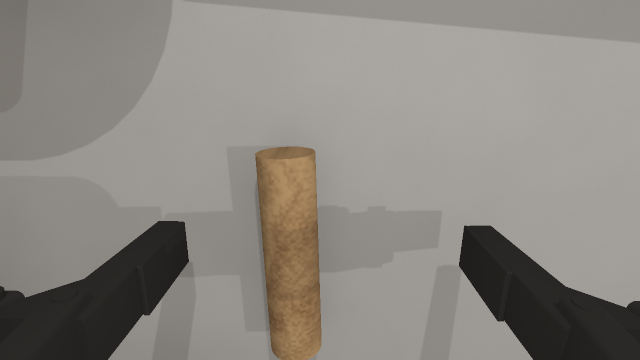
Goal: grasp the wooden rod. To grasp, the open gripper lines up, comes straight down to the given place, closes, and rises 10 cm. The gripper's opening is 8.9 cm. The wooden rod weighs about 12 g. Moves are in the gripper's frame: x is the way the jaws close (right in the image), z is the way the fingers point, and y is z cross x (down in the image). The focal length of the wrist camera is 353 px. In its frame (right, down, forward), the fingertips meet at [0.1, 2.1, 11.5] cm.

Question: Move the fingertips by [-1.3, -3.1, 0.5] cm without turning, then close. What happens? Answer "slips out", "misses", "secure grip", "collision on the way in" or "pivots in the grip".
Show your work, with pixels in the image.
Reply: Open fingertips: [143, 145] and [426, 149]
Their height above the table: 1.0 cm
Way in: clear.
The fingers overlap it by 0.9 cm from their tips.
Width at the pads: 1.8 cm
Once gripped, the pads press on it about 5° from head-on.
Weight: about 12 g
Center of mass: [291, 255], 3.5 cm horizontally from the middle of where it's gripped
The pads can hold that.
Answer: secure grip

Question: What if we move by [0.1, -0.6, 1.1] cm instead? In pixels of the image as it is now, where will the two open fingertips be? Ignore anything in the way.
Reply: [199, 210] and [453, 214]
